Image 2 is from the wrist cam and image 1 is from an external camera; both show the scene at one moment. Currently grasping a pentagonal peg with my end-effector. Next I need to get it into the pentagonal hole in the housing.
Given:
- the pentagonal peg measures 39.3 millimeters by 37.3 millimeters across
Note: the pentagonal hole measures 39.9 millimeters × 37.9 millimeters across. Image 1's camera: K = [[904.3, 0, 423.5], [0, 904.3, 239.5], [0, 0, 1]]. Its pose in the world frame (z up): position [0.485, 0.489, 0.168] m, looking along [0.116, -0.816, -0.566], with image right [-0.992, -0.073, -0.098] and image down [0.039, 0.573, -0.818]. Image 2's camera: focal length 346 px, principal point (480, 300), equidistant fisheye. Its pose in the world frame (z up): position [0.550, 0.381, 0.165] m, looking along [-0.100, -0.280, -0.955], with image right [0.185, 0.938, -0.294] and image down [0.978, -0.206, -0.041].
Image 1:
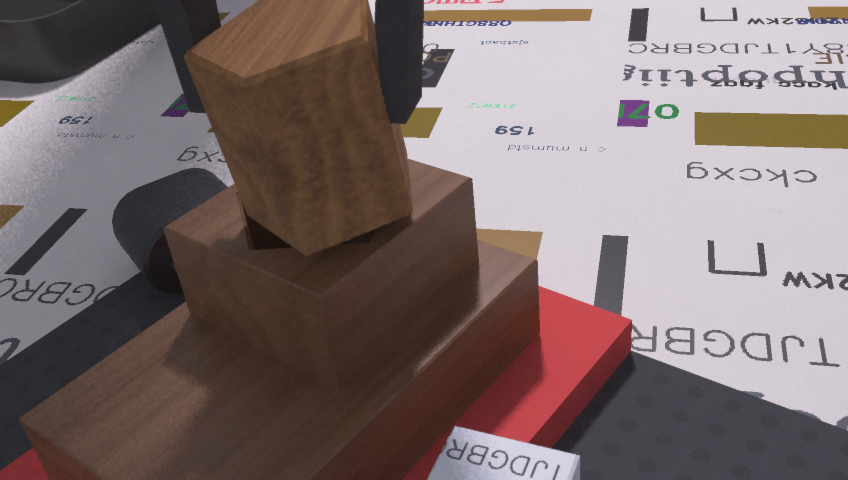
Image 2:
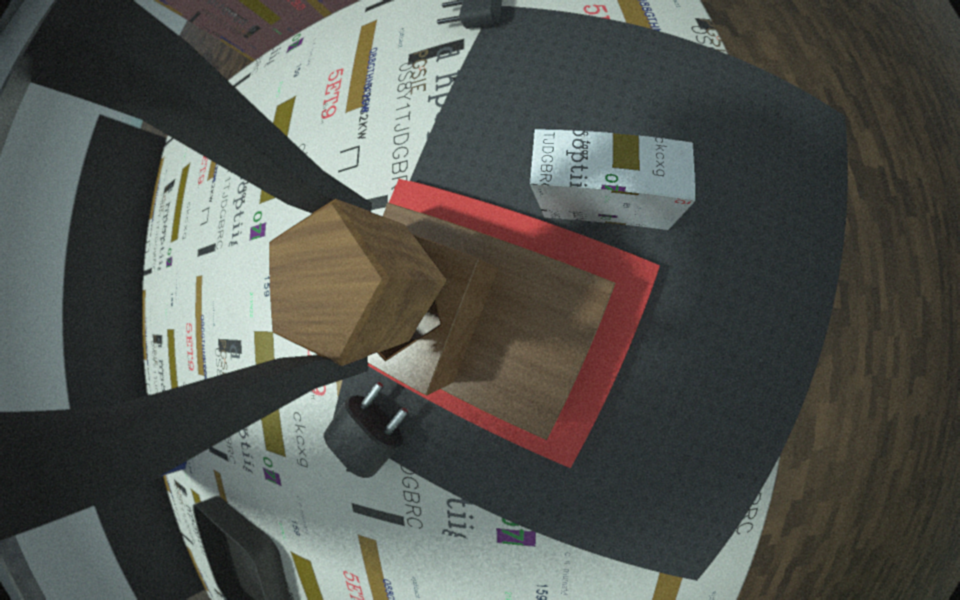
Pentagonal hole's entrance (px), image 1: (319, 201)
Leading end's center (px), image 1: (338, 200)
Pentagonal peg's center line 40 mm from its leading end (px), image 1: (285, 37)
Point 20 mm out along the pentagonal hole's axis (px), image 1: (304, 123)
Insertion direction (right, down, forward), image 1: [0.10, 0.82, 0.57]
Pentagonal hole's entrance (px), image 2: (388, 300)
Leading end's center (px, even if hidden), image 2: (391, 283)
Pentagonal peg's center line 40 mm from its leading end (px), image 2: (317, 283)
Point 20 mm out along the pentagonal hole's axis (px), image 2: (354, 297)
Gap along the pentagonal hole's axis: 2.2 mm
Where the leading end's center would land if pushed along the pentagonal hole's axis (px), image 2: (394, 283)
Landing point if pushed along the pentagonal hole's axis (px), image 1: (339, 208)

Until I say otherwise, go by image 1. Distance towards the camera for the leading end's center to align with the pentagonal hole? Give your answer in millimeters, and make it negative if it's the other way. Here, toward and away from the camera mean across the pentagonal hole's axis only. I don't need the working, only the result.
-4.5

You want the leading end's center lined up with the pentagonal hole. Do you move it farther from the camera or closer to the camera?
Farther

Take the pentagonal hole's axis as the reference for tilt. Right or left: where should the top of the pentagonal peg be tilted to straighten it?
right

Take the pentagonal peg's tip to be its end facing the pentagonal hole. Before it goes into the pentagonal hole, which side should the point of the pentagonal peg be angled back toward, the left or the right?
It should be angled back toward the left.

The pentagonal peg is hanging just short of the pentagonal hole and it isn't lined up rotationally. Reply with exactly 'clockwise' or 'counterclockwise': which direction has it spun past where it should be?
counterclockwise

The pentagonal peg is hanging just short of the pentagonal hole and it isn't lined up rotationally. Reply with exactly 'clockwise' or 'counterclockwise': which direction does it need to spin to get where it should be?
clockwise

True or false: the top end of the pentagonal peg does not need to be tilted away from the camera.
False

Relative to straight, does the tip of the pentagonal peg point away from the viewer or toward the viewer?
away

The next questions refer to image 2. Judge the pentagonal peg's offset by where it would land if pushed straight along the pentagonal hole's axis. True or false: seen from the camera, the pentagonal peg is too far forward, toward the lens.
True

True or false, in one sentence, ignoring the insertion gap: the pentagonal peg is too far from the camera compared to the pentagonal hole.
False, it is not too far from the camera.
